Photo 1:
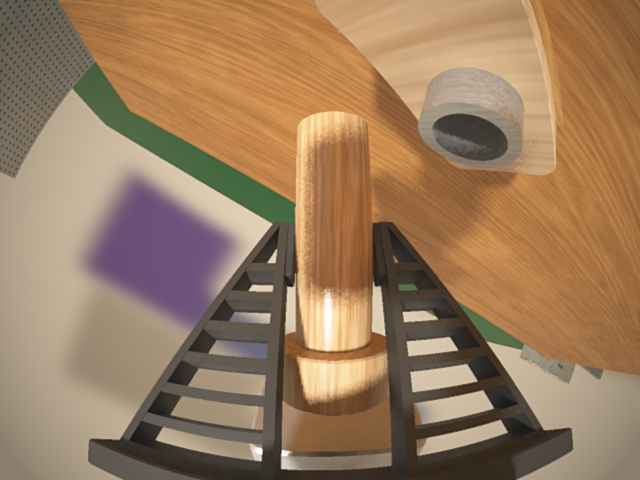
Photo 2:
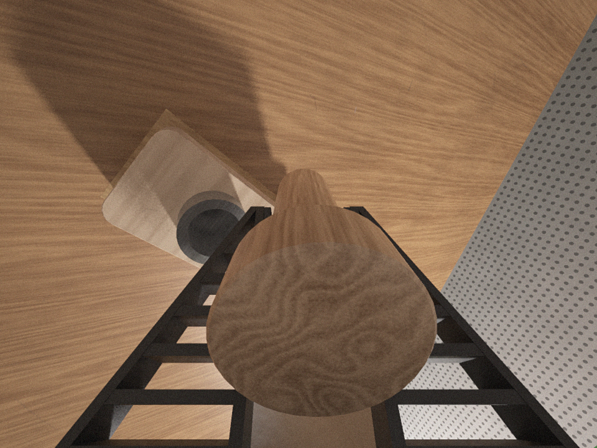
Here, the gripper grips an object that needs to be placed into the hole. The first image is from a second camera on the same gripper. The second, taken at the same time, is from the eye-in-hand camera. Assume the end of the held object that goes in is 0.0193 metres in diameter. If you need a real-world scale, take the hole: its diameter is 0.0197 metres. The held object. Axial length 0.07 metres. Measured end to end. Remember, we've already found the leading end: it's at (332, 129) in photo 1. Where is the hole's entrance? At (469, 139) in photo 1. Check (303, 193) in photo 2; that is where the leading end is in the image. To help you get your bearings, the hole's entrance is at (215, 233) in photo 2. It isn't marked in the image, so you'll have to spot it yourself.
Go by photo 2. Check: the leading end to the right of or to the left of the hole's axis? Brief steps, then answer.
Leading end at (303, 193), hole at (215, 233)
Gap along the axis ≈ 5.0 mm
Pushed straight in, it lands at (298, 190)
Its miss has a component of 85.3 px to the right
Scale that way ≈ 2.56 px/mm
Offset = 85.3 / 2.56 = 33.3 mm
Final answer: right
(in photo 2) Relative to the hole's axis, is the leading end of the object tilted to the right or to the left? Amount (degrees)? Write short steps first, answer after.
Leading end at (303, 193)
50 mm back along its center line: (311, 264)
If it were straight, that would be at (393, 258)
The difference has a component of 75.0 px to the left
At about 4.27 px/mm, that's 75.0 / 4.27 = 17.6 mm
Its rear end leans asin(17.6 / 50) = 21° that way, so its leading end points to the right
Final answer: right, 21°
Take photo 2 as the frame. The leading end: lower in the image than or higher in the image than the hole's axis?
higher
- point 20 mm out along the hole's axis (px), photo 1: (453, 213)
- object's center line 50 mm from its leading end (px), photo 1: (334, 318)
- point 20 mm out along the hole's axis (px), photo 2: (221, 260)
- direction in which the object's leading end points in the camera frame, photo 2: [0.00, -0.39, 0.92]
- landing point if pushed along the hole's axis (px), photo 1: (338, 114)
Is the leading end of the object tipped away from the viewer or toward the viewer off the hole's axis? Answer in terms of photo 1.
toward
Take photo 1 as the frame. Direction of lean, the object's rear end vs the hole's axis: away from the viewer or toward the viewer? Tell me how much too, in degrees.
away, 3°
